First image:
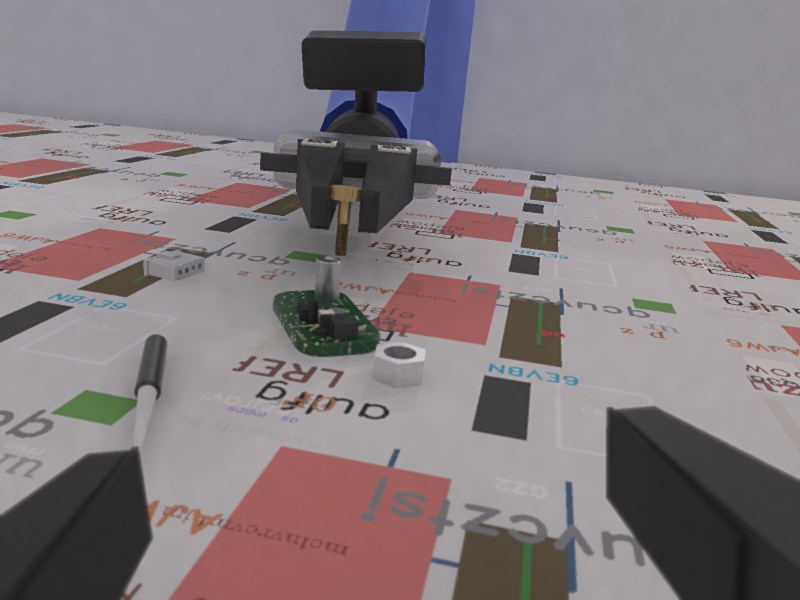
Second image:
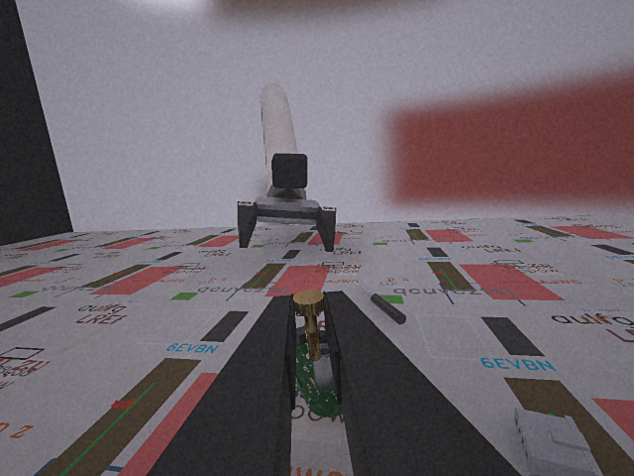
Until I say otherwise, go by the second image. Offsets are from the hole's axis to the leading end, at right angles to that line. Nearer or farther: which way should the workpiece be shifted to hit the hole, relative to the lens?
Farther
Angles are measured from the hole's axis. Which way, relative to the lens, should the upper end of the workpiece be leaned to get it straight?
Away from the lens
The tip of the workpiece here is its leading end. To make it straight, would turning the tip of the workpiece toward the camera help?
Yes
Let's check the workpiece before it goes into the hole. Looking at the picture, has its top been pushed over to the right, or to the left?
Left
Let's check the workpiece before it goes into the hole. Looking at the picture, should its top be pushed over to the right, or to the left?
Right
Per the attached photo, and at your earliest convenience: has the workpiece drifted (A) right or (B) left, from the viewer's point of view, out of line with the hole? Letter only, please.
B
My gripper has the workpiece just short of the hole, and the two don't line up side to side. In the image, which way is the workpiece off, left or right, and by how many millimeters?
Left, 4.0 mm
